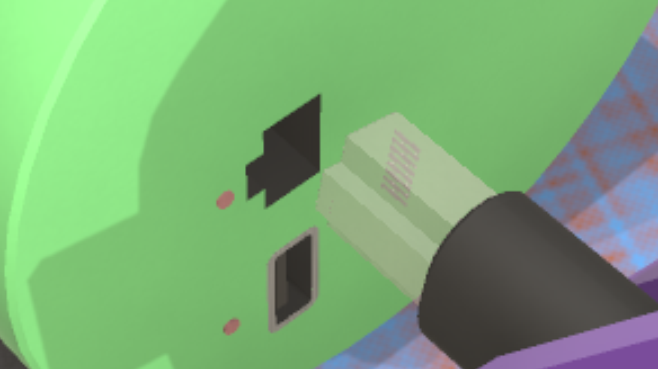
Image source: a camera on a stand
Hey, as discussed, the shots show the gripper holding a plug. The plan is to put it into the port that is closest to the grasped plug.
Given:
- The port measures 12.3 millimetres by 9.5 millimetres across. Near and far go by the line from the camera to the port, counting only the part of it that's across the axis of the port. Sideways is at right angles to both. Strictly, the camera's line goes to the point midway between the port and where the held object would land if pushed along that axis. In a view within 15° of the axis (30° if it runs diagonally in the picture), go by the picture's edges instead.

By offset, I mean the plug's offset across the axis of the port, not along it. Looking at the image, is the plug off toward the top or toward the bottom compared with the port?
It's off toward the top of the image.
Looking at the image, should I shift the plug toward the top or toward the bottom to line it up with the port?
Shift it toward the bottom of the image.
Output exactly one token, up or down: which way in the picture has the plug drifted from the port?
up
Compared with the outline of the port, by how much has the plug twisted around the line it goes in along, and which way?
Clockwise, 12.9°.
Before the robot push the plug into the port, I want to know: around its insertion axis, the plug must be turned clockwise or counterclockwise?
Counterclockwise
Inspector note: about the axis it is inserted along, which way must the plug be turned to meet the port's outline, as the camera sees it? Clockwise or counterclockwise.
counterclockwise
